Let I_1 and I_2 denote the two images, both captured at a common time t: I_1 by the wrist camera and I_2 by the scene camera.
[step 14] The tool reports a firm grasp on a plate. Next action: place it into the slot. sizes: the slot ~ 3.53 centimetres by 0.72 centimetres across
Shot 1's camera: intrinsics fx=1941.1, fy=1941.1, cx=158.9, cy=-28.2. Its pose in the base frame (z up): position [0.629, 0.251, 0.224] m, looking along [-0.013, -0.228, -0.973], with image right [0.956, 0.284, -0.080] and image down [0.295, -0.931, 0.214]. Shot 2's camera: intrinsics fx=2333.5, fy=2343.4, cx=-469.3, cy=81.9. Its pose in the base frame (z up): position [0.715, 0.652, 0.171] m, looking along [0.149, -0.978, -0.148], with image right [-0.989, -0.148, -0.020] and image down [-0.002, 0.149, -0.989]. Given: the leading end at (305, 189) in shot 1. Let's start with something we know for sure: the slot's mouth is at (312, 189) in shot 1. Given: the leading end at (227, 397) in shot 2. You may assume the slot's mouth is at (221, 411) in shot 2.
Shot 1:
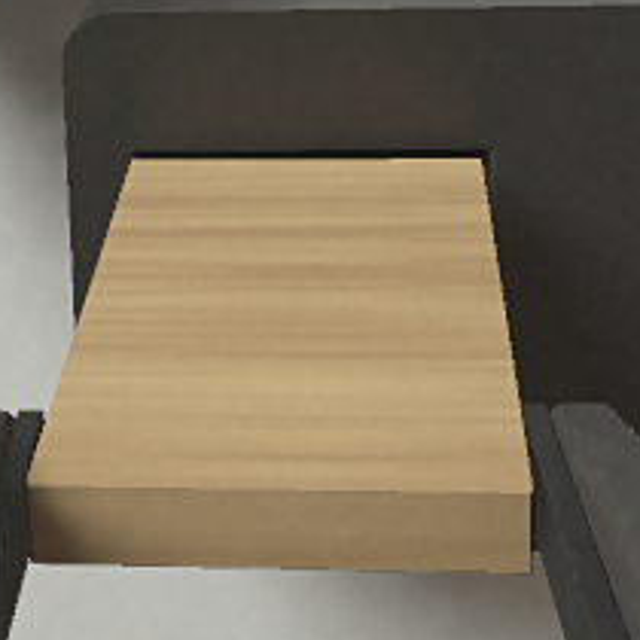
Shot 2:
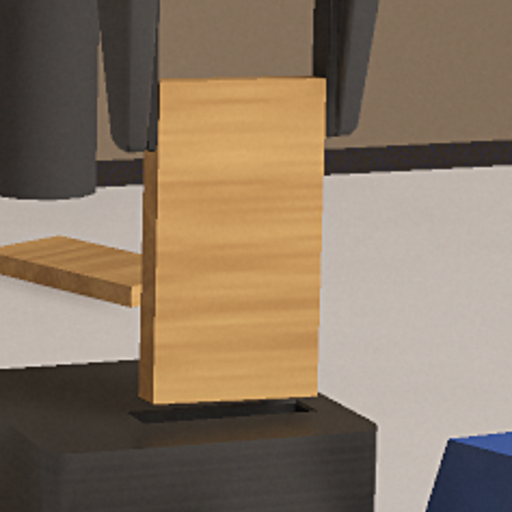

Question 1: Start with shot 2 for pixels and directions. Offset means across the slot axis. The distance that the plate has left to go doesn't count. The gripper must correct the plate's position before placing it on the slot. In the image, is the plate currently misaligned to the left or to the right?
To the right
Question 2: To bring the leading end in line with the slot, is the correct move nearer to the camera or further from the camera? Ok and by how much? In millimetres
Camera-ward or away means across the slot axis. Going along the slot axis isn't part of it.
Further, 1 mm
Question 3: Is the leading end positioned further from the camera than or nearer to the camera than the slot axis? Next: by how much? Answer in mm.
Nearer, 1 mm
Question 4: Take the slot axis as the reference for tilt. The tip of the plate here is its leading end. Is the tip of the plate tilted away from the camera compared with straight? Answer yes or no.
no
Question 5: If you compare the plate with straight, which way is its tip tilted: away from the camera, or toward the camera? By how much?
Toward the camera, 3 degrees
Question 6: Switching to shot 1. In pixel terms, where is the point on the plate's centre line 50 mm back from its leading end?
(284, 436)
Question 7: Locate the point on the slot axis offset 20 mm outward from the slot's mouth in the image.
(312, 260)
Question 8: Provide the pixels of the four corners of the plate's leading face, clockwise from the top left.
(131, 159), (481, 158), (481, 219), (134, 219)
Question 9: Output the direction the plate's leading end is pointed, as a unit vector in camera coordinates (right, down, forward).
[0.10, -0.26, 0.96]
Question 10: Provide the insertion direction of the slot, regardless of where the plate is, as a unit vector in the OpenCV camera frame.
[0.08, -0.21, 0.97]
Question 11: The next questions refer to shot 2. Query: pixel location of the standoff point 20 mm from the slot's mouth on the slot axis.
(224, 312)
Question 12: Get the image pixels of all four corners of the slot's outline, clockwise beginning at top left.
(129, 412), (295, 400), (313, 410), (145, 422)
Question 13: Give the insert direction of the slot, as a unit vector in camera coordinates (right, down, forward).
[0.02, 0.99, 0.15]
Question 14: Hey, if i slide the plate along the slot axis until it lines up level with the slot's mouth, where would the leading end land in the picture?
(227, 412)
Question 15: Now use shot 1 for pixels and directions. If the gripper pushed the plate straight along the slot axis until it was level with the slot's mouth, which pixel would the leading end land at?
(305, 179)
